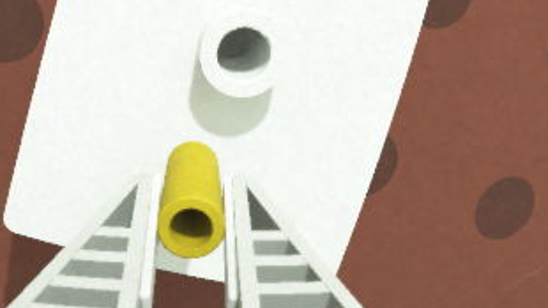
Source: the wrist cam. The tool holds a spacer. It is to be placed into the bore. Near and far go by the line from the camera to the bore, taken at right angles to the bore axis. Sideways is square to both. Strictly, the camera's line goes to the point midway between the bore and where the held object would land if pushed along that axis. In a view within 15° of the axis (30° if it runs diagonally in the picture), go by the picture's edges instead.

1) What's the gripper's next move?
Swing the spacer's rear end 2° right and 7° to the far side, pivoting on its tip. Move the spacer 14 mm right and 14 mm to the near side. Then push it straight in.
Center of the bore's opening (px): x=244, y=55
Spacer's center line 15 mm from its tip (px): x=192, y=194
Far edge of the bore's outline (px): x=253, y=79
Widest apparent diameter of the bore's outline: 55 px
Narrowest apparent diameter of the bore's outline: 52 px
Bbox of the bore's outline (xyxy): [217, 28, 270, 81]
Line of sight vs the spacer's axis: 15°
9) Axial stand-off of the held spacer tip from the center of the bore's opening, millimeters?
Can't tell exactly when looking along the axis: about 0 to 9 mm. A side view would settle it.
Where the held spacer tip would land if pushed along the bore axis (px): x=192, y=164
